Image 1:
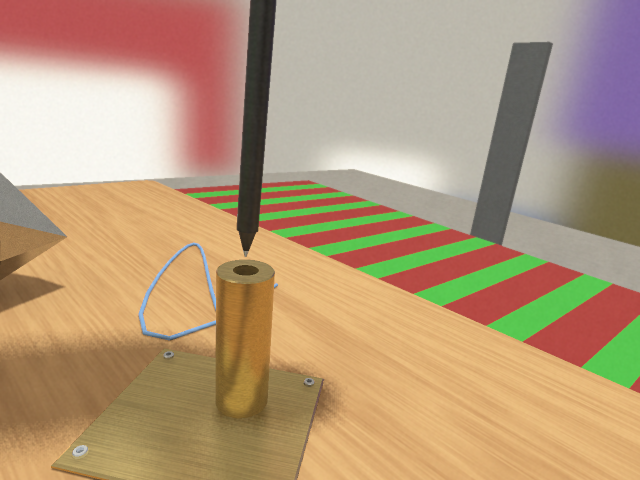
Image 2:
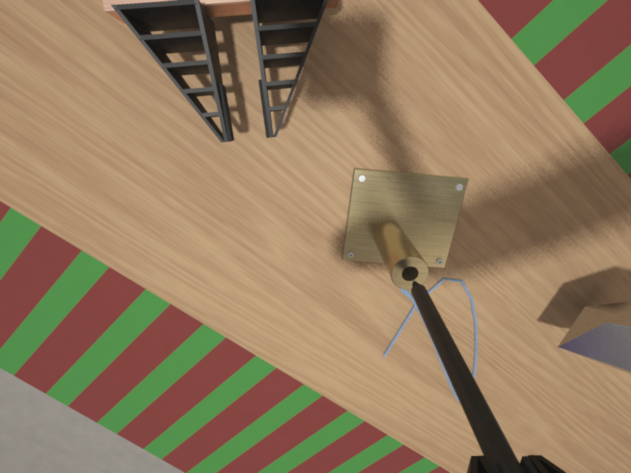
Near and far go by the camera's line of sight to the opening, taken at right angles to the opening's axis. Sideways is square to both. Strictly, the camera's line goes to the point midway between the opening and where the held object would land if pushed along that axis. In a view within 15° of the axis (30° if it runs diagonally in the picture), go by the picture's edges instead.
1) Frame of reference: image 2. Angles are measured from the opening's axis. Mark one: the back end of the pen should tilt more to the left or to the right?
right

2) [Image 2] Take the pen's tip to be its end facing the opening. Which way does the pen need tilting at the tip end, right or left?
Left

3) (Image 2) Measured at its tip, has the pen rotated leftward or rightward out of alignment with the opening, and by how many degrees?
Rightward, 2°

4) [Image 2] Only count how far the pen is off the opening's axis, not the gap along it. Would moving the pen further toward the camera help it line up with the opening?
Yes

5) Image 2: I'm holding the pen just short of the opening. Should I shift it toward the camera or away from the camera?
I should shift it toward the camera.
